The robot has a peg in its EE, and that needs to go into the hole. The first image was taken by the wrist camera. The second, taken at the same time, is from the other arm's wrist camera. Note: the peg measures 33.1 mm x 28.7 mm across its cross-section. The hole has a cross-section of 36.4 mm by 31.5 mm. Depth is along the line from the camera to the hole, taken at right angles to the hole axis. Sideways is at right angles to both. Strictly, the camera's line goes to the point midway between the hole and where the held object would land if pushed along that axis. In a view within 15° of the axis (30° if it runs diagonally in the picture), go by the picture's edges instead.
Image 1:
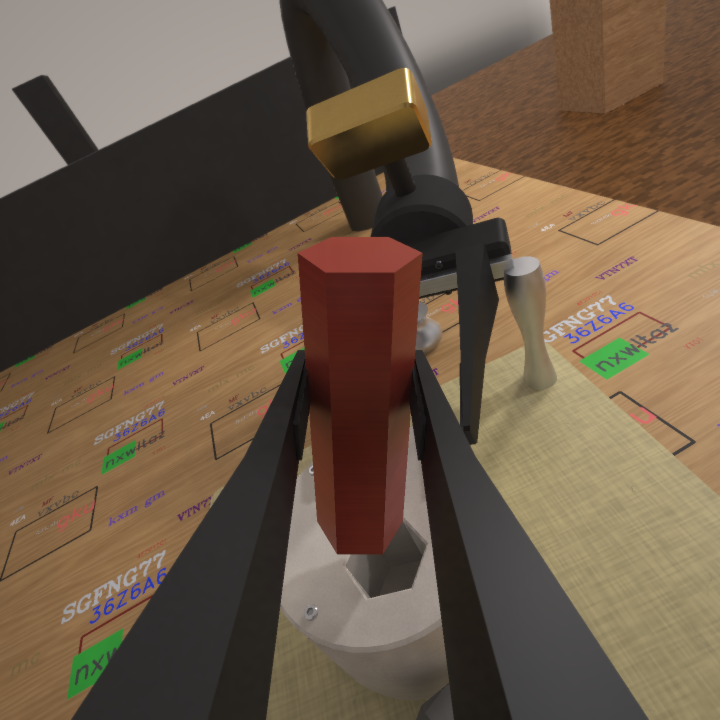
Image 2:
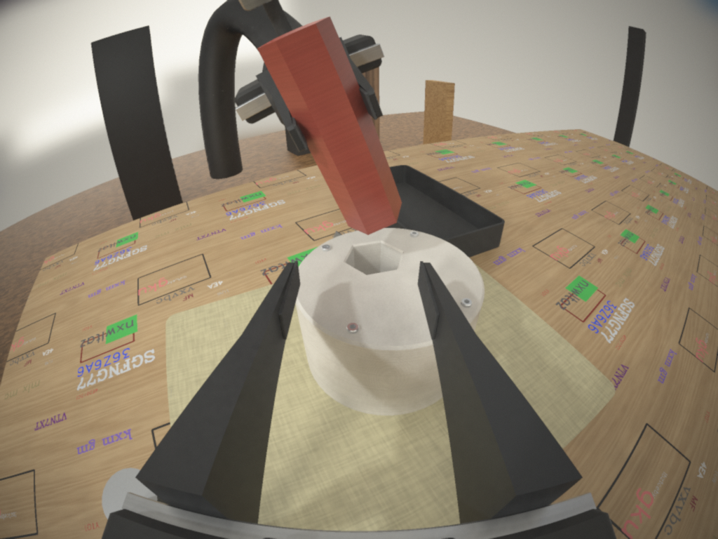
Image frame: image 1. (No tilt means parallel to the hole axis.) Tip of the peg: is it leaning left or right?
Left.
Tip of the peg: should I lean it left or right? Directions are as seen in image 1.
Right.
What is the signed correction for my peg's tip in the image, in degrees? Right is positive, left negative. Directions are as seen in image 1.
21°
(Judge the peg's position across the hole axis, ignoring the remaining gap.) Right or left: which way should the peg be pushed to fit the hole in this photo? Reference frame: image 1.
It should be pushed to the right.
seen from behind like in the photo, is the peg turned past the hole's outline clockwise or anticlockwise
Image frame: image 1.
clockwise
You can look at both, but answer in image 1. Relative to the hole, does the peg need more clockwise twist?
No.
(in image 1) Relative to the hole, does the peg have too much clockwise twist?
Yes.
